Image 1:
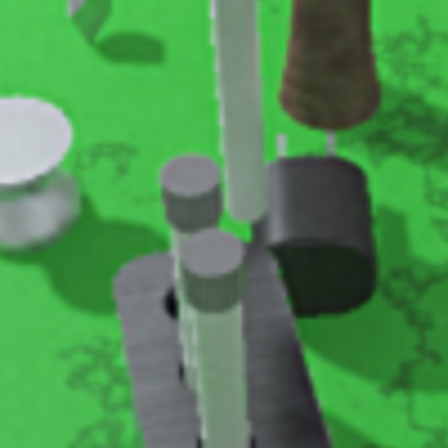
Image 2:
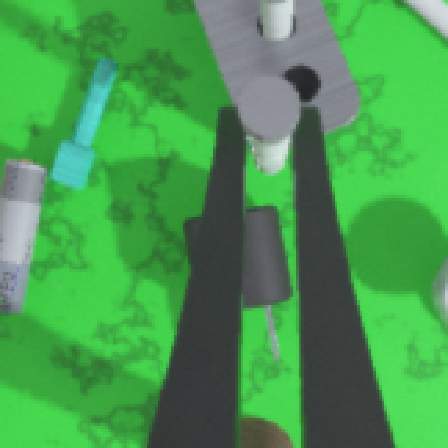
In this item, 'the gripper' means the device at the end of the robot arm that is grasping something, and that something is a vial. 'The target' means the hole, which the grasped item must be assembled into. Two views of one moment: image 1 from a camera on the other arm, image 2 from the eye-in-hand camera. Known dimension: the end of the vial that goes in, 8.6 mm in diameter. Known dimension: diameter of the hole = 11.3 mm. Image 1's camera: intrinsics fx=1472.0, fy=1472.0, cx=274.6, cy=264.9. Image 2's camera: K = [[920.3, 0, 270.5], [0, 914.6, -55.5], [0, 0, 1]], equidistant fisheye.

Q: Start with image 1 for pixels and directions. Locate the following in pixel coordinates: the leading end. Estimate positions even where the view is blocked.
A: (247, 209)
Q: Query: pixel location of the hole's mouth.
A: (190, 302)
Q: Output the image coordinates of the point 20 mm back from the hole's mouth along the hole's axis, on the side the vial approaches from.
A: (183, 235)
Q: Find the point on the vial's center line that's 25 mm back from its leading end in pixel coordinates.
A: (241, 123)
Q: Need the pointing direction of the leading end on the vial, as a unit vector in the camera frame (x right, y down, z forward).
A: [0.03, 0.67, 0.74]
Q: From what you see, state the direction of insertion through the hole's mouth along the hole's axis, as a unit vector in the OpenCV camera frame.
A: [0.02, 0.68, 0.74]
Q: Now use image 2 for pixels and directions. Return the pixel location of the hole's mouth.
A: (300, 84)
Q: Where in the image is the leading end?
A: (269, 159)
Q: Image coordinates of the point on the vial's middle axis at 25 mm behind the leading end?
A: (269, 149)
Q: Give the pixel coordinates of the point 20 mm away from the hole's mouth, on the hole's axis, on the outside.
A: (302, 71)
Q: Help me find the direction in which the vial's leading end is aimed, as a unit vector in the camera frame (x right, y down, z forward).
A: [0.00, 0.32, 0.95]
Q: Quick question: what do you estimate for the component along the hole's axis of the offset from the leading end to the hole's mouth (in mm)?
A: 6
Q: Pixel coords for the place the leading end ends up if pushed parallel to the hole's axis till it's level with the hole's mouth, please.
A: (269, 160)
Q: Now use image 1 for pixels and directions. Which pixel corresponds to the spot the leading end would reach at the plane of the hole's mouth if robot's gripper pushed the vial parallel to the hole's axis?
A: (248, 229)
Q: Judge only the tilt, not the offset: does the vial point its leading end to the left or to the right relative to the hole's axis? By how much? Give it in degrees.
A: 0.8 degrees right
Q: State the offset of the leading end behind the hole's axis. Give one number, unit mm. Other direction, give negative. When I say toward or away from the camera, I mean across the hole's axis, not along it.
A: 20
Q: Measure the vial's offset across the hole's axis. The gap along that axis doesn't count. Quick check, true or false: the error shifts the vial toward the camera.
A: False
